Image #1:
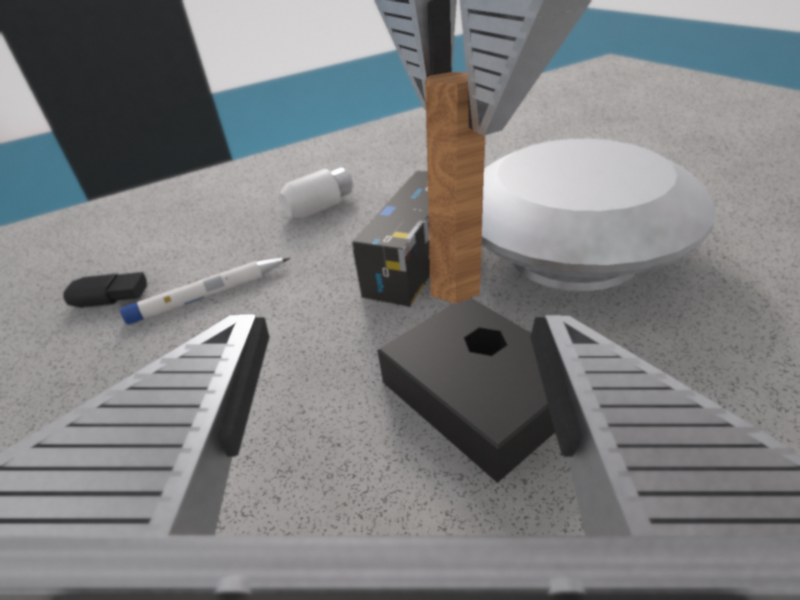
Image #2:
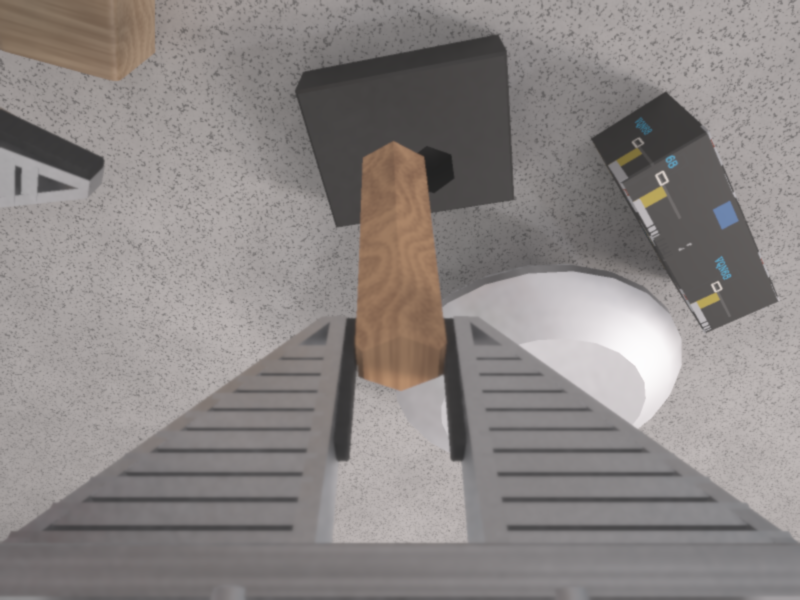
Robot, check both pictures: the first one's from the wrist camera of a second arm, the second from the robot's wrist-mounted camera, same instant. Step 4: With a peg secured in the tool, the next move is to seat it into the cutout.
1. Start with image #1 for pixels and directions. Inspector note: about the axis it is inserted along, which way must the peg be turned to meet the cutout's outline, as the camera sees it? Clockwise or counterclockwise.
counterclockwise

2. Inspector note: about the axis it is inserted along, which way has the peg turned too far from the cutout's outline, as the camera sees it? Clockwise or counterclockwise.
clockwise

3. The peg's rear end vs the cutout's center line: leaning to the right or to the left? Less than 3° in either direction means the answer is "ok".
ok

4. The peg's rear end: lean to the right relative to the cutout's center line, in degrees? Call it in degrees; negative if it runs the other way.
+2.4

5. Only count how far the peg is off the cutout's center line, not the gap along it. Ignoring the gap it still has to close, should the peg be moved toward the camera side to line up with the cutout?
No

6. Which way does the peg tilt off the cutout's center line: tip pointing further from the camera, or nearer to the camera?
nearer

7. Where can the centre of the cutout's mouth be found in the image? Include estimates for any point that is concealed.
(485, 341)

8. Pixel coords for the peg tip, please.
(454, 290)

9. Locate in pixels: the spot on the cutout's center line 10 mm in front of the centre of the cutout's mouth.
(485, 321)

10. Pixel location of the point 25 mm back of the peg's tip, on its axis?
(454, 217)

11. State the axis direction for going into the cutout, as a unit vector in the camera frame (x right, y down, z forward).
[0.10, 0.79, 0.61]

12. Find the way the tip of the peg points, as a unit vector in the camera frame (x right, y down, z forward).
[0.06, 0.83, 0.56]

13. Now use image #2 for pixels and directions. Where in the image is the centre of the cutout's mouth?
(430, 170)

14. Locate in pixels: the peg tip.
(393, 170)

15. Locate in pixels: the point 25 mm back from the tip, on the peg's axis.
(395, 230)

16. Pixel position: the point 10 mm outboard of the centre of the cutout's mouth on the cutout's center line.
(431, 184)

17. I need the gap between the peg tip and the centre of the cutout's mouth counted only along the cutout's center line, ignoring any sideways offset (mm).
40.7

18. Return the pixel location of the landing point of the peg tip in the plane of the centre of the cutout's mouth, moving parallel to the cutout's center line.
(395, 110)

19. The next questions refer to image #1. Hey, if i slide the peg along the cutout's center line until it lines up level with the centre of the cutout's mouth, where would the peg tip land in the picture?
(458, 380)
